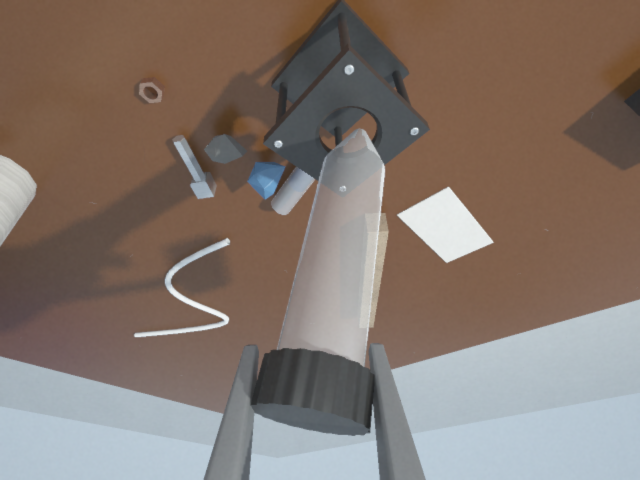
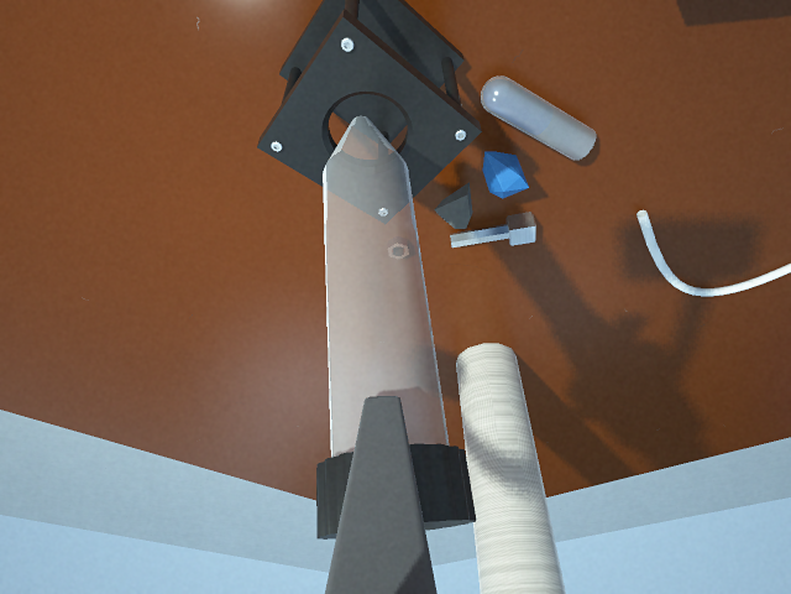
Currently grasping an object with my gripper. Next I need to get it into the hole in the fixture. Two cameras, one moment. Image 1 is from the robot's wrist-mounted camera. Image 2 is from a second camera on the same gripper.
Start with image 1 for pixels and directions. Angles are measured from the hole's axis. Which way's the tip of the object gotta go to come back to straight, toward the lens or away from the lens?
Away
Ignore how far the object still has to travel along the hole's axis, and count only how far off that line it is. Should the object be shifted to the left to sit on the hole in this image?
Yes
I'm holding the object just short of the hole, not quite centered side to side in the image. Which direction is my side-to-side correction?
Leftward.
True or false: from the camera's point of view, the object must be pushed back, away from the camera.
True
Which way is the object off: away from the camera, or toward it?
toward
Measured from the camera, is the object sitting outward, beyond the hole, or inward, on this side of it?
Inward
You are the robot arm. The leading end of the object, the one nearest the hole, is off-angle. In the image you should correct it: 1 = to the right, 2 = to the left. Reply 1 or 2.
2
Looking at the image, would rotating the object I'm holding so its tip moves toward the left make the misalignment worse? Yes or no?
No
